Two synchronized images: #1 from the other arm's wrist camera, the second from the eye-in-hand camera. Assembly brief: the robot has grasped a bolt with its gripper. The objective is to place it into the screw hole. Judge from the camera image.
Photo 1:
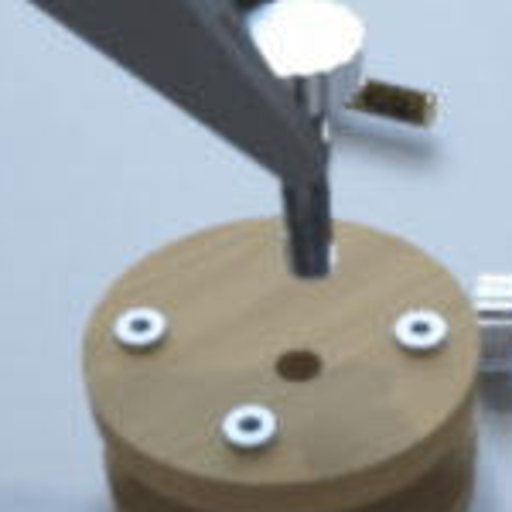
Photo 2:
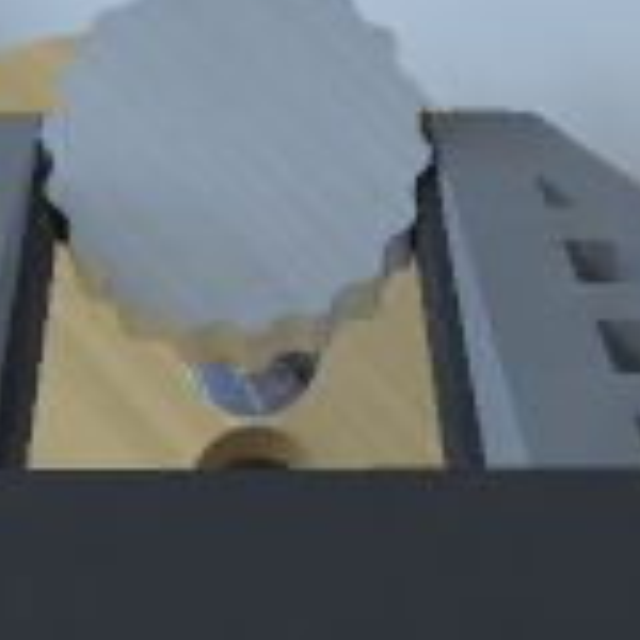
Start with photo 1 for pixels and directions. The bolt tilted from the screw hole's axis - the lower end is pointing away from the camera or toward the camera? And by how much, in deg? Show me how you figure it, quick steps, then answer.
If it were straight, the bolt would be seen about 51° from end-on
It's seen about 52° from end-on
Its top leans 52 - 51 = 1° away from the camera, so its lower end points toward the camera
Answer: toward, 1 degree
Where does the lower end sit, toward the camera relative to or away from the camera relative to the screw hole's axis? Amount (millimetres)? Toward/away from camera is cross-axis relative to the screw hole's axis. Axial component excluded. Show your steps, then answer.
Photo 1: lower end at (310, 267), screw hole at (298, 365)
Photo 2: lower end at (252, 354), screw hole at (255, 491)
Let g be the gap along the axis, d the offset away from photo 1's camera, and s the offset to the right in photo 1
s ≈ 2.5 mm
In photo 1 it looks 11.4 mm out along the axis: 0.75 g + 0.67 d - 0.01 s = 11.4
In photo 2 it looks -0.1 mm across the axis (right is positive): -0.99 d - 0.13 s = -0.1
Solving: g = 15.4 mm, d = -0.2 mm
Answer: toward, 0.2 mm
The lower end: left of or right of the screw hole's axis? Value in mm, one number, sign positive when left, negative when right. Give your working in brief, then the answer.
Lower end at (310, 267), screw hole at (298, 365)
Gap along the axis ≈ 15.6 mm
Pushed straight in, it lands at (317, 365)
Its miss has a component of 19.2 px right
Scale that way ≈ 7.83 px/mm
Offset = 19.2 / 7.83 = 2.5 mm
Answer: -2.5
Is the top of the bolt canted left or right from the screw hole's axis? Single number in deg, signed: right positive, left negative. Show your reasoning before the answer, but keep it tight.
Lower end at (310, 267)
30 mm back along its center line: (294, 36)
If it were straight, that would be at (293, 39)
The difference has a component of 1.2 px right
At about 9.48 px/mm, that's 1.2 / 9.48 = 0.1 mm
Its top leans asin(0.1 / 30) = 0° that way
Answer: 0
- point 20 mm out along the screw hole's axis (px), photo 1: (287, 237)
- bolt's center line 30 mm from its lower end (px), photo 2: (235, 143)
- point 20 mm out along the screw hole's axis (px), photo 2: (254, 384)
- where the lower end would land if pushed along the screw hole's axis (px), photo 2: (253, 439)
